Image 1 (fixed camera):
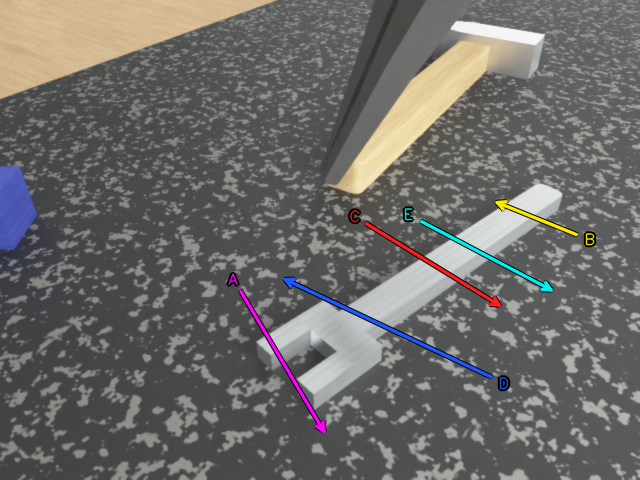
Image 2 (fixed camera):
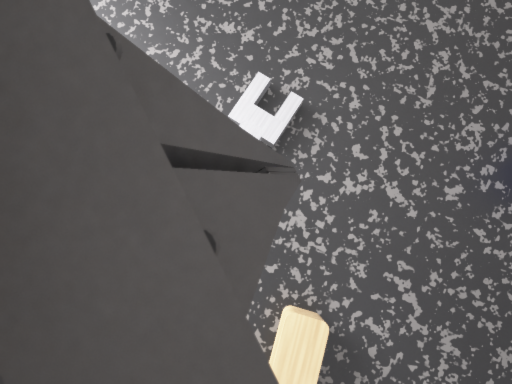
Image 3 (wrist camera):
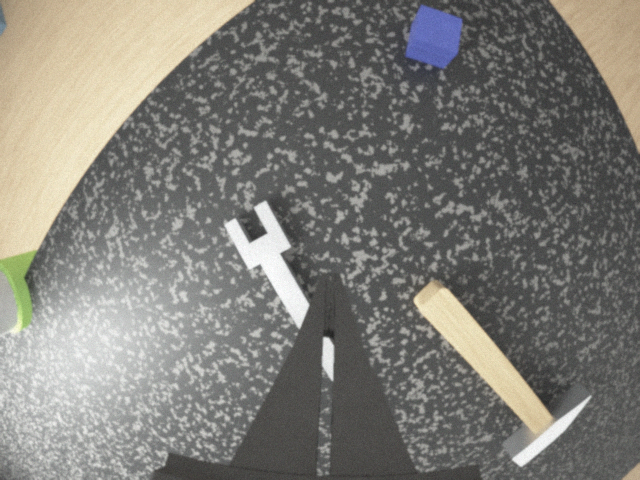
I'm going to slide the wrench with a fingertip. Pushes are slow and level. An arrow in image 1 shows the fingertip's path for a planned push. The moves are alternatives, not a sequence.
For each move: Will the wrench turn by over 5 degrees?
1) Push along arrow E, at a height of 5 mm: Yes.
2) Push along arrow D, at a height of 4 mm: Yes.
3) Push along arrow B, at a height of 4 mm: Yes.
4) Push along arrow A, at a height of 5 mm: Yes.
